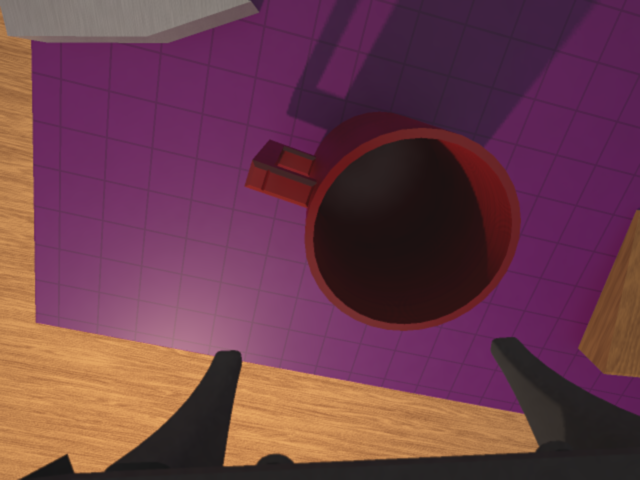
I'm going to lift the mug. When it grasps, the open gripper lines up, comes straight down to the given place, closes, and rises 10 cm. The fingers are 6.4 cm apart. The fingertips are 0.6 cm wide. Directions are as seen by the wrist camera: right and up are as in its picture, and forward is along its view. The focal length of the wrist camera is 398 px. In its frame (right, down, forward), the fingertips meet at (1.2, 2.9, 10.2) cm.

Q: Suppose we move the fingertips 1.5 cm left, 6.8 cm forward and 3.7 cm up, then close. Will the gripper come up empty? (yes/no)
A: no

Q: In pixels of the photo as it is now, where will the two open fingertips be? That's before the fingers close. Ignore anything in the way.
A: (237, 223) and (386, 216)

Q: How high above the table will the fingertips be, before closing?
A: 9.0 cm
